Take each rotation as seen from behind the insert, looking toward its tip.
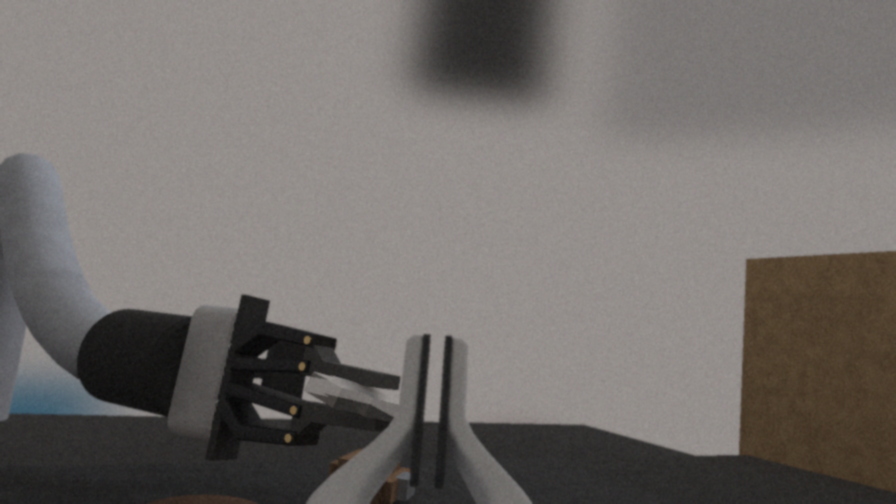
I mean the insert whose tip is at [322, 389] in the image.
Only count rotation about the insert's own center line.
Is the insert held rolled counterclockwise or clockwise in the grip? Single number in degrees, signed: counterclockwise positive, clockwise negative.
15
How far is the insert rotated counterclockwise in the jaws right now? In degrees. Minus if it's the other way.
15
